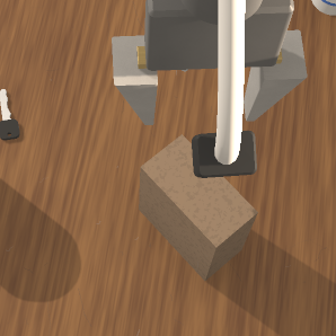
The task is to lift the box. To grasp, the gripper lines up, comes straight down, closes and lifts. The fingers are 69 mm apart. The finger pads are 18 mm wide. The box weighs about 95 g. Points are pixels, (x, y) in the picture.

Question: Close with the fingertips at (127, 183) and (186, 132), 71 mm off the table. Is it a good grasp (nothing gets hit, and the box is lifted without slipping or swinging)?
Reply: Yes.
